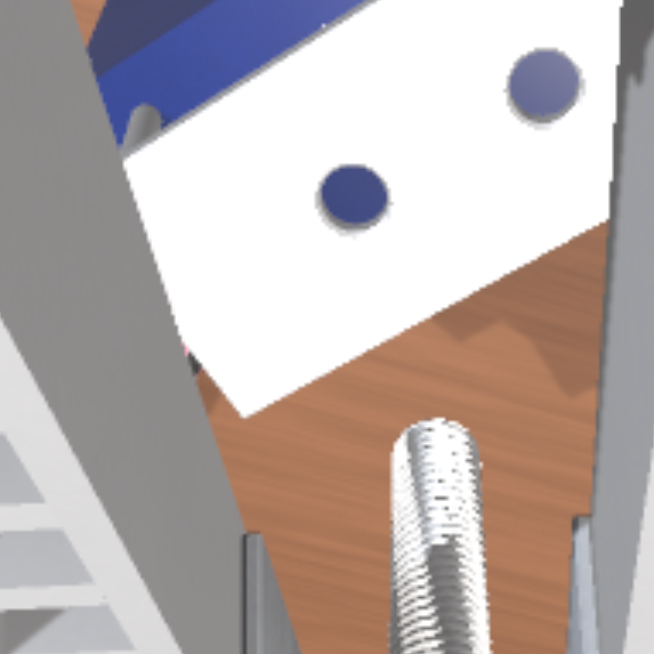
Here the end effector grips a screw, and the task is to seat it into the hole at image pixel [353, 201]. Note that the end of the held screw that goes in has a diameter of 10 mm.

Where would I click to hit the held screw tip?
(436, 455)
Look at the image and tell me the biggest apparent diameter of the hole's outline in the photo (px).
69 px
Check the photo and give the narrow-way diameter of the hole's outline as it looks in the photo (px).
65 px
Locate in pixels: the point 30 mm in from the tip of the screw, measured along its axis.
(439, 623)
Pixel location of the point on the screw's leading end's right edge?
(479, 457)
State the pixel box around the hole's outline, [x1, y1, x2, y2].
[319, 168, 387, 233]
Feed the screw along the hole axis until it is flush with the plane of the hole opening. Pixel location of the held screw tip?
(431, 145)
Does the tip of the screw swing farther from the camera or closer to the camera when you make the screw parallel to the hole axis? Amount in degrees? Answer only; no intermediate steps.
0°
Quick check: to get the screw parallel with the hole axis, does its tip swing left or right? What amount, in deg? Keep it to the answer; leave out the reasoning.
0°
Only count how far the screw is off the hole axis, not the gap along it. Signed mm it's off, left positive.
-11.4 mm
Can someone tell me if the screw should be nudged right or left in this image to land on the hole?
It should be nudged left.
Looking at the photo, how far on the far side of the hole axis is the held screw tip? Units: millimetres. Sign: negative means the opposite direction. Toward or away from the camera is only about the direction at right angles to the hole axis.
-9.2
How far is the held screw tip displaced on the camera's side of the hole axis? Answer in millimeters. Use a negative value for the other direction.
9.2
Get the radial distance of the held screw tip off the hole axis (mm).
14.7 mm
